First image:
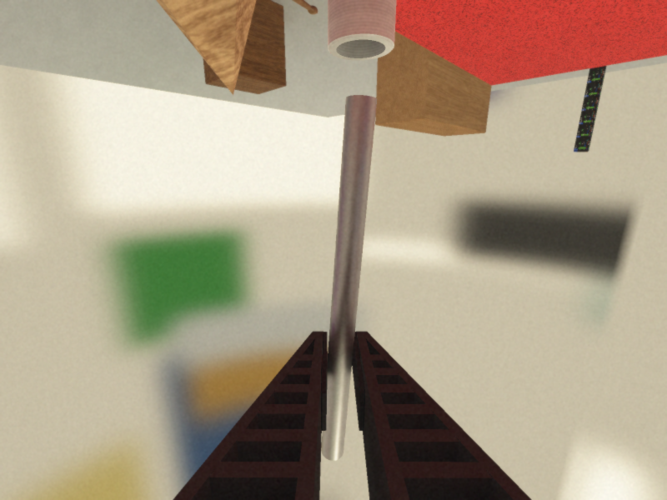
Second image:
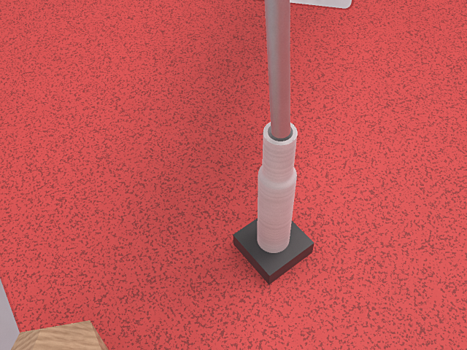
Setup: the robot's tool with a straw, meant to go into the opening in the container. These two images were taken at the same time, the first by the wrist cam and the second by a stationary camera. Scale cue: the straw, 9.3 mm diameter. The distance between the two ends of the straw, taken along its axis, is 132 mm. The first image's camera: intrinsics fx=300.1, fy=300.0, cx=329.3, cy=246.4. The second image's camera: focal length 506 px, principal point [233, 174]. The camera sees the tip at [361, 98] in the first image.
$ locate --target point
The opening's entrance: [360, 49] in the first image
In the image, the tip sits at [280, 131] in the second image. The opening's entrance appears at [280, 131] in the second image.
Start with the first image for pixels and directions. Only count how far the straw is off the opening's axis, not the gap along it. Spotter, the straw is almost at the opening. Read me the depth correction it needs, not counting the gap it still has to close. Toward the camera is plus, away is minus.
+8.5 mm
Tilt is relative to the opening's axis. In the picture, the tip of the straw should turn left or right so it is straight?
left
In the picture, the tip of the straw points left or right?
right
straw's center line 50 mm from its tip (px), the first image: [348, 259]
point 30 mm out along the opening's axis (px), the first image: [358, 168]
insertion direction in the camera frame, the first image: [0.00, -0.97, -0.26]
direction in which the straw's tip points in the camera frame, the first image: [0.06, -0.96, -0.26]
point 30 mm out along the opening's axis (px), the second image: [283, 87]
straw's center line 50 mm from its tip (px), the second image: [278, 46]
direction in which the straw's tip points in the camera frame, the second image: [0.09, 0.61, 0.79]
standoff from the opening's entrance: 10.0 mm
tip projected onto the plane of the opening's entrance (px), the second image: [279, 144]
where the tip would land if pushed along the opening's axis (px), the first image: [362, 60]
